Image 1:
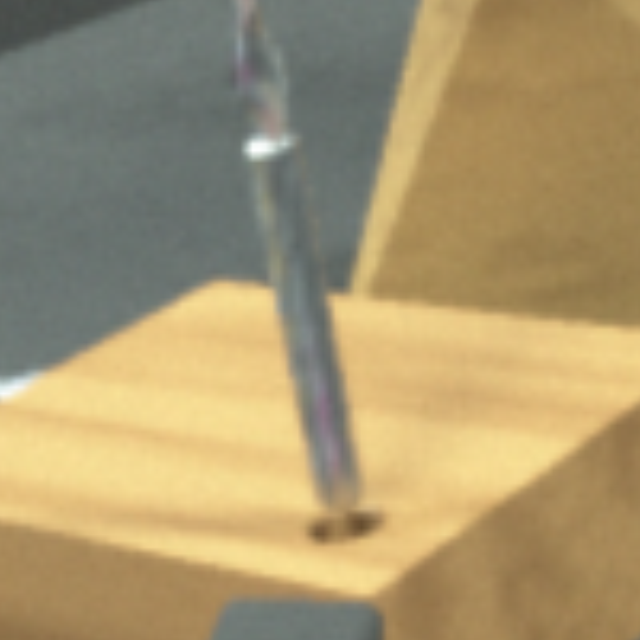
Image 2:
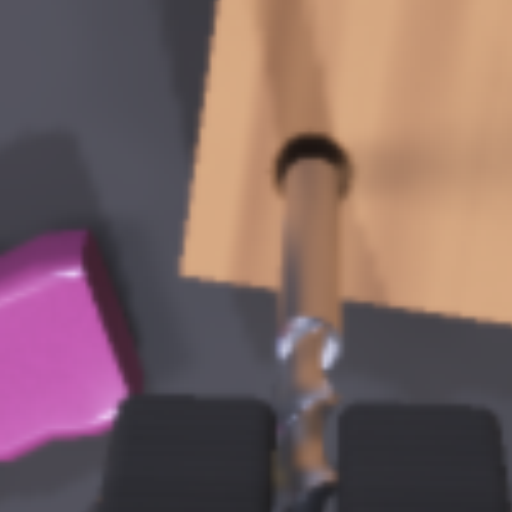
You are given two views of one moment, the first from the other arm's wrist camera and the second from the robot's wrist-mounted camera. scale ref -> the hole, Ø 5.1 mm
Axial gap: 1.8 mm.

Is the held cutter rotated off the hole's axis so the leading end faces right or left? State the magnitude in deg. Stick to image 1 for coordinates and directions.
0 deg
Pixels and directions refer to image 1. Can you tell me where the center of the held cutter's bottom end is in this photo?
[341, 500]
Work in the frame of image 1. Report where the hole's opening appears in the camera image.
[346, 524]
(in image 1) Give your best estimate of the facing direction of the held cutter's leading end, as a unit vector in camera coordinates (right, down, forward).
[0.16, 0.96, 0.24]
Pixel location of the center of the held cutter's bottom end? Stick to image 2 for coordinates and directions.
[312, 181]
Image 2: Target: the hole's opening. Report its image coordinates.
[312, 172]
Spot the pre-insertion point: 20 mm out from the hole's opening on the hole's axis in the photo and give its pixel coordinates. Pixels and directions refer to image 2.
[310, 290]
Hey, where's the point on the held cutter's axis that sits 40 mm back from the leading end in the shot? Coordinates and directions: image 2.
[306, 460]
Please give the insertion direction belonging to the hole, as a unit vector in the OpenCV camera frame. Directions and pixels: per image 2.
[0.06, -0.22, 0.97]
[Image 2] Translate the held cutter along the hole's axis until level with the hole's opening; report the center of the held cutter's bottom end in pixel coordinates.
[312, 172]
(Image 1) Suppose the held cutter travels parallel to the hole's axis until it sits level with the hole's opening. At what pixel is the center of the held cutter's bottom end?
[346, 524]
